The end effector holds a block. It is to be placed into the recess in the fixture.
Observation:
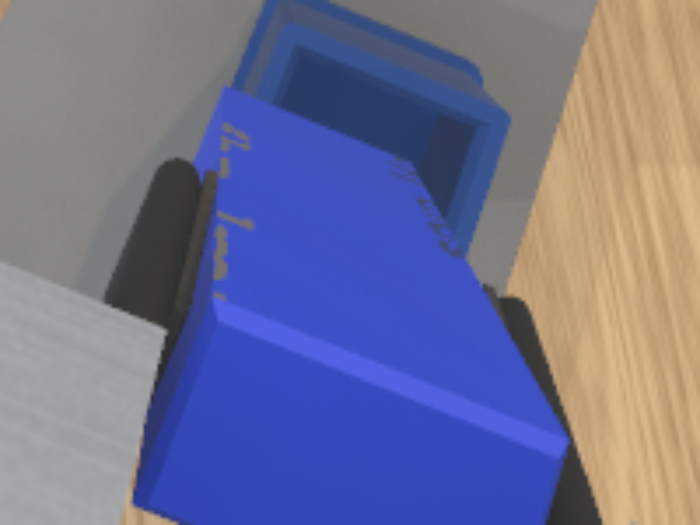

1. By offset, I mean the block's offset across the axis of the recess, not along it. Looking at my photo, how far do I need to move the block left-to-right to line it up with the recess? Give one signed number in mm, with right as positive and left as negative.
+11 mm
